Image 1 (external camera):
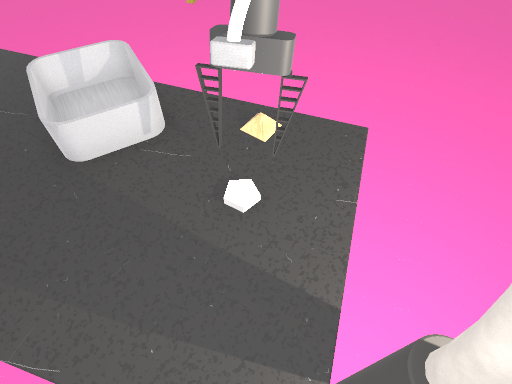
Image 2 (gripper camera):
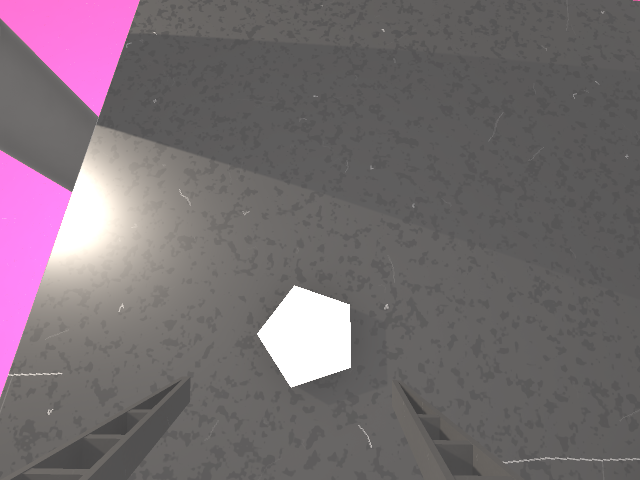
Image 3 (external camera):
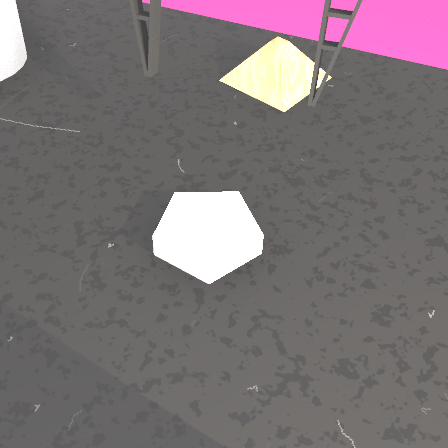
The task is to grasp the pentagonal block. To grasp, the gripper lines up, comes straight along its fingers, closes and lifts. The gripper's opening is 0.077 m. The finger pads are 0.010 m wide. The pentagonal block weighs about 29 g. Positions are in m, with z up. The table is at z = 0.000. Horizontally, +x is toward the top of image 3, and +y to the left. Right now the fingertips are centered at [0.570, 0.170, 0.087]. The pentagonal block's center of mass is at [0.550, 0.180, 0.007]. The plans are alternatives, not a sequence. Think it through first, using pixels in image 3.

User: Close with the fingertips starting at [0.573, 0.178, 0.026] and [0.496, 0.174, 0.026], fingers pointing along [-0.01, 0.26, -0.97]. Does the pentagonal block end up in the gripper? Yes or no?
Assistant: Open fingertips: [212, 178] and [218, 287]
Their height above the table: 0.026 m
Way in: clear.
Between the pads: nothing. They close 0.011 m short of it.
Answer: No

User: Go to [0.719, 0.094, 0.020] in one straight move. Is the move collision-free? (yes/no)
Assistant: Path of the gripper's tip: [230, 88] to [331, 54]
Height above the table: 0.087 m to 0.020 m
After 0.157 m, a finger hits the pyramid at [268, 46].
Answer: no

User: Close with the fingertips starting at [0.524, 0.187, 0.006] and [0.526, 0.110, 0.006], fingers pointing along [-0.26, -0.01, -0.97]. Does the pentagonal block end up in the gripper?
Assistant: Open fingertips: [193, 270] and [340, 270]
Their height above the table: 0.006 m
Way in: a finger hits the pentagonal block at [189, 250].
Answer: No

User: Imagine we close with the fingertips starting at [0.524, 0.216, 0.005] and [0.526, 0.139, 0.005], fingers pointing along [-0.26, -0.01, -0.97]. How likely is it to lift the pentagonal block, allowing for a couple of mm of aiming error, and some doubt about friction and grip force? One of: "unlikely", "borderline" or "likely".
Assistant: Open fingertips: [136, 269] and [284, 269]
Their height above the table: 0.005 m
Way in: clear.
The fingers overlap it by 0.011 m from their tips.
They meet a corner or a slope.
That's too steep for friction to hold.
Answer: unlikely

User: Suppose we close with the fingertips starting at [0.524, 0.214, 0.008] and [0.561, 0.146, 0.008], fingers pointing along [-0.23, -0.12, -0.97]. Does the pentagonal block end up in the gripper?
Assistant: Open fingertips: [140, 266] and [268, 219]
Their height above the table: 0.008 m
Way in: clear.
The fingers overlap it by 0.008 m from their tips.
Width at the pads: 0.053 m
Once gripped, the pads press on it about 20° from head-on.
Weight: about 29 g
Center of mass: [207, 232]
The pads can hold that.
Answer: Yes

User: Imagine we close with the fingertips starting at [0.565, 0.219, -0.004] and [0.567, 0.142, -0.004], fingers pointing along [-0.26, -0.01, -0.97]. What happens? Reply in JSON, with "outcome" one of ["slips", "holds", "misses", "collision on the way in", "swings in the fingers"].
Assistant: Open fingertips: [139, 226] and [273, 226]
Their height above the table: -0.004 m
Way in: a finger hits the table at [140, 215].
Answer: {"outcome": "collision on the way in"}

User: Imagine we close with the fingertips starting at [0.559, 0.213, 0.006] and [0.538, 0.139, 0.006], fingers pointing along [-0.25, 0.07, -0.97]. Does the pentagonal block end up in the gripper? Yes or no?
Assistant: Open fingertips: [148, 221] and [283, 251]
Their height above the table: 0.006 m
Way in: clear.
The fingers overlap it by 0.010 m from their tips.
Width at the pads: 0.055 m
Once gripped, the pads press on it head-on.
Weight: about 29 g
Center of mass: [207, 232]
The pads can hold that.
Answer: Yes

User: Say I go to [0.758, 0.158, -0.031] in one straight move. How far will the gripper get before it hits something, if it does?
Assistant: Path of the gripper's tip: [230, 88] to [238, 84]
Height above the table: 0.087 m to -0.031 m
After 0.149 m, a finger hits the pyramid at [291, 92].
Answer: About 0.149 m
